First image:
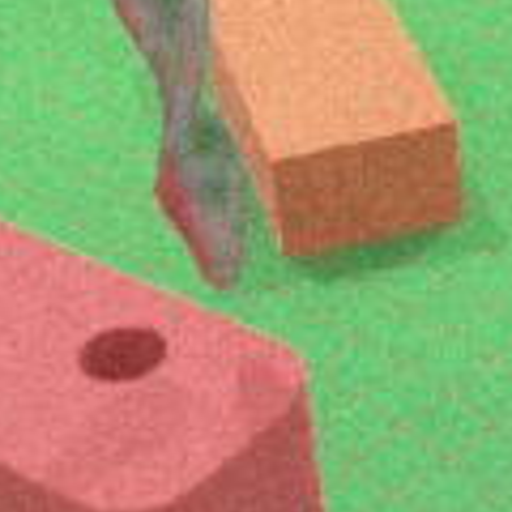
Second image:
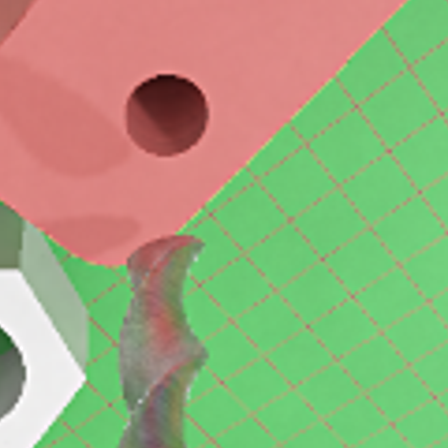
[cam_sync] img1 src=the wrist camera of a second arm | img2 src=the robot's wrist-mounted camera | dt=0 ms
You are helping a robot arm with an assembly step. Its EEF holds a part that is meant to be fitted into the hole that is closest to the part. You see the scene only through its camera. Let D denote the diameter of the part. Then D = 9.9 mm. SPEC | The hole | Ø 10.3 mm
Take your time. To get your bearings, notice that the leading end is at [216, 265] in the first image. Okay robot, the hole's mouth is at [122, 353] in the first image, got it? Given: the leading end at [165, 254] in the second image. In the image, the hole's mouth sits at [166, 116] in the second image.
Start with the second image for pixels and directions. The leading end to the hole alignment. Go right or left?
Right

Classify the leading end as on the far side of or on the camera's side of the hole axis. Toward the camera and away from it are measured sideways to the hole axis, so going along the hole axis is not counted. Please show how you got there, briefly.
The second image: leading end at [165, 254], hole at [166, 116]
The first image: leading end at [216, 265], hole at [122, 353]
Let g be the gap along the axis, d the offset away from the second image's camera, and s the offset to the right in the second image
s ≈ -1.2 mm
In the second image it looks 15.7 mm out along the axis: 0.41 g + 0.91 d + 0.01 s = 15.7
In the first image it looks 7.5 mm out along the axis: 0.79 g - 0.05 d + 0.61 s = 7.5
Solving: g = 11.2 mm, d = 12.2 mm
=> Far side

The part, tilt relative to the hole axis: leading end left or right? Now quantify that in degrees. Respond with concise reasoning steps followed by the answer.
Leading end at [165, 254]
30 mm back along its center line: [162, 394]
If it were straight, that would be at [174, 402]
The difference has a component of 11.2 px left
At about 9.68 px/mm, that's 11.2 / 9.68 = 1.2 mm
Its back end leans asin(1.2 / 30) = 2° that way, so its leading end points right
=> 2° right

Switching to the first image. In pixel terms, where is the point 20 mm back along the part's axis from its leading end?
[185, 118]

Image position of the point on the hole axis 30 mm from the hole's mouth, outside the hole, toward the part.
[77, 133]

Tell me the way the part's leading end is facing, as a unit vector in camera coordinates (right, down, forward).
[0.06, 0.77, 0.63]

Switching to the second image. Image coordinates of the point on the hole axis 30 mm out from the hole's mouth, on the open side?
[175, 241]

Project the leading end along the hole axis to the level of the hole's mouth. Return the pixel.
[162, 208]

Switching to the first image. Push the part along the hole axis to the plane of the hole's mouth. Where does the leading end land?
[229, 343]
